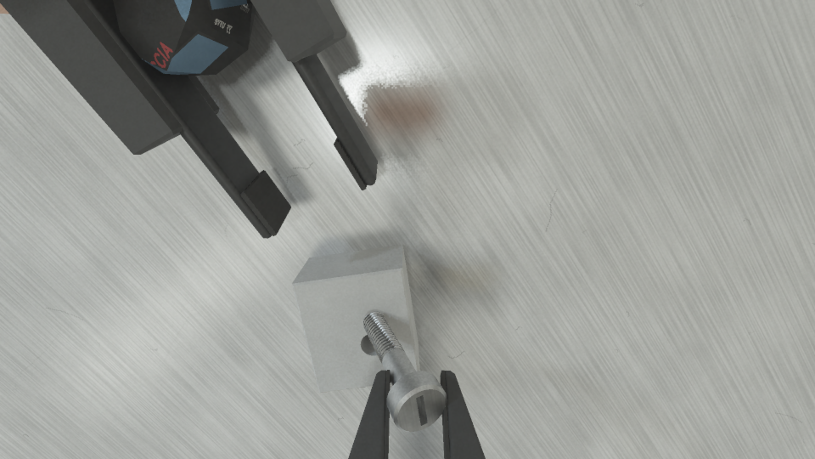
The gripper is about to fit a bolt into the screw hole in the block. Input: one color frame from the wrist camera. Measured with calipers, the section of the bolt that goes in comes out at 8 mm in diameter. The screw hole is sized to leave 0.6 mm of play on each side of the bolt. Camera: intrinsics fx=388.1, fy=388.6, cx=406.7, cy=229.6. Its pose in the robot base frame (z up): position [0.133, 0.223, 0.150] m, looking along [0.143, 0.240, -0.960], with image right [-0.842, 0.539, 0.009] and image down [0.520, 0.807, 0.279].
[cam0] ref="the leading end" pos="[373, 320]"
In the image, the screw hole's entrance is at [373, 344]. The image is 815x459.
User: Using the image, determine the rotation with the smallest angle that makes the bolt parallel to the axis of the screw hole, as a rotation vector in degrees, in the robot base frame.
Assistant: [17, 15, 0]
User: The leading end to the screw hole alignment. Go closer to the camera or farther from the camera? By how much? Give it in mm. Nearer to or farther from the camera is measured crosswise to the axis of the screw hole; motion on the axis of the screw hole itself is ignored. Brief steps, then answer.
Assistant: Leading end at [373, 320], screw hole at [373, 344]
Gap along the axis ≈ 1.5 mm
Pushed straight in, it lands at [373, 318]
Its miss has a component of 26.0 px closer to the camera
Scale that way ≈ 2.48 px/mm
Offset = 26.0 / 2.48 = 10.5 mm
=> 10.5 mm farther
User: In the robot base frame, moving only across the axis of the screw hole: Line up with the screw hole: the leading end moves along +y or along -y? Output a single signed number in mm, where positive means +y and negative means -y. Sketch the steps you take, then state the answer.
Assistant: Move right ≈ 1.2 mm, along [-0.75, 0.66, 0.00]
Move farther from the camera ≈ 10.5 mm, along [0.66, 0.75, 0.00]
y: 1.2 × 0.66 + 10.5 × 0.75 = 8.7 mm
=> 8.7
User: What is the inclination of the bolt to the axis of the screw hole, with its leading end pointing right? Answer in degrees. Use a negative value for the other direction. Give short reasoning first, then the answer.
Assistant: Leading end at [373, 320]
30 mm back along its center line: [404, 379]
If it were straight, that would be at [365, 375]
The difference has a component of 40.3 px right
At about 3.56 px/mm, that's 40.3 / 3.56 = 11.3 mm
Its rear end leans asin(11.3 / 30) = 22° that way, so its leading end points left
=> -22
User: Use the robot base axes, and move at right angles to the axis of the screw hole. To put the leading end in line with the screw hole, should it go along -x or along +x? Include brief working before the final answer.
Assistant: Move right ≈ 1.2 mm, along [-0.75, 0.66, 0.00]
Move farther from the camera ≈ 10.5 mm, along [0.66, 0.75, 0.00]
x: 1.2 × -0.75 + 10.5 × 0.66 = 6.0 mm
=> +x
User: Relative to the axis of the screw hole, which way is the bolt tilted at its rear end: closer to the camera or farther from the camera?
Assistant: farther
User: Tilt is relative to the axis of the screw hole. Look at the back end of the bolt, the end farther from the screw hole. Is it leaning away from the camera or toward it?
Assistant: Away
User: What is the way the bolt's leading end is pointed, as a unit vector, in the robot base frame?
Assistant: [0.25, -0.28, -0.92]
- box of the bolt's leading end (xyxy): [362, 311, 383, 329]
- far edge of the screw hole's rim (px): [371, 355]
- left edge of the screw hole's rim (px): [360, 343]
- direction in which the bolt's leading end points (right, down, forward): [-0.37, -0.36, 0.86]
